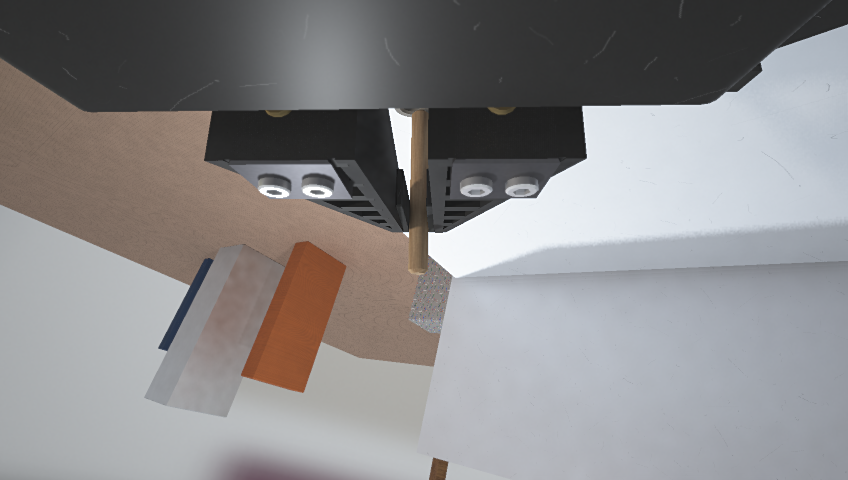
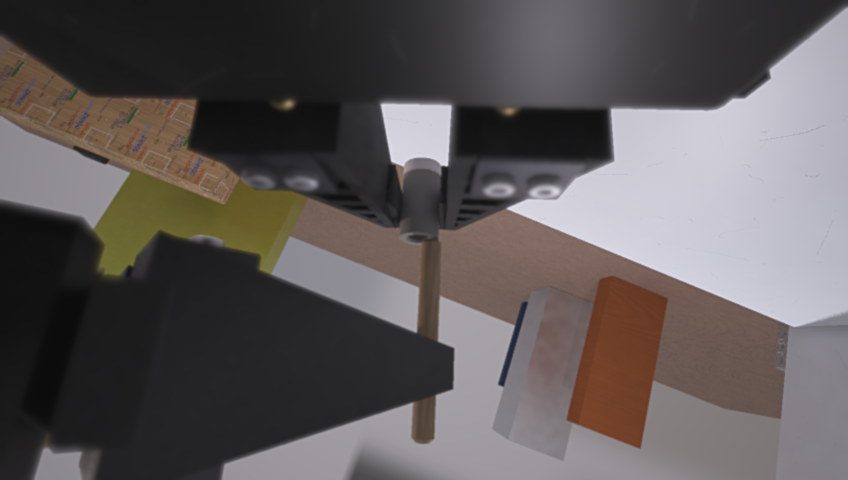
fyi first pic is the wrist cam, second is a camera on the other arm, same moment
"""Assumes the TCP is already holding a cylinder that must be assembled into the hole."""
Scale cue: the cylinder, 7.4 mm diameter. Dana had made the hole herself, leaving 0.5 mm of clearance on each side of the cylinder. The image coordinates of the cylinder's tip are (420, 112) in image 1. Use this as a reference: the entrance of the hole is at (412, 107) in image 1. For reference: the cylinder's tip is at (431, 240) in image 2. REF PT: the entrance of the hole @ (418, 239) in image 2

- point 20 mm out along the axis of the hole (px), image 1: (410, 152)
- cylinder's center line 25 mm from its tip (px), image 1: (419, 169)
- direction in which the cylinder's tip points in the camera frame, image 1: [0.02, -0.97, 0.24]
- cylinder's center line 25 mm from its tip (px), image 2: (428, 309)
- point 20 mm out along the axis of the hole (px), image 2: (415, 293)
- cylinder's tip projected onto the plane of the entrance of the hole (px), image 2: (431, 239)
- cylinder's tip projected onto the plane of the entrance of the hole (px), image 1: (420, 111)
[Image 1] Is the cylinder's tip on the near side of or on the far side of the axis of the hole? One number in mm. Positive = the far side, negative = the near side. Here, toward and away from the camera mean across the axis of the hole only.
3
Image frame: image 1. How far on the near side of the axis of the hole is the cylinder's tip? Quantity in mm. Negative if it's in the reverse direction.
-3
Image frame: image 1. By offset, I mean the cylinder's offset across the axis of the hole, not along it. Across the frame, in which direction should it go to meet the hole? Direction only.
left
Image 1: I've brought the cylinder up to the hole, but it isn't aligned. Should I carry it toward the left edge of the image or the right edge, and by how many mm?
The left edge, 4 mm
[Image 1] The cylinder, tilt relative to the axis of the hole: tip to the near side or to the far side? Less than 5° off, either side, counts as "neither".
neither
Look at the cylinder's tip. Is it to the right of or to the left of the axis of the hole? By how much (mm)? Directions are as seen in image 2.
5 mm right
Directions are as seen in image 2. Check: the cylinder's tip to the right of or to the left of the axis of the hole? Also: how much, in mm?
5 mm right
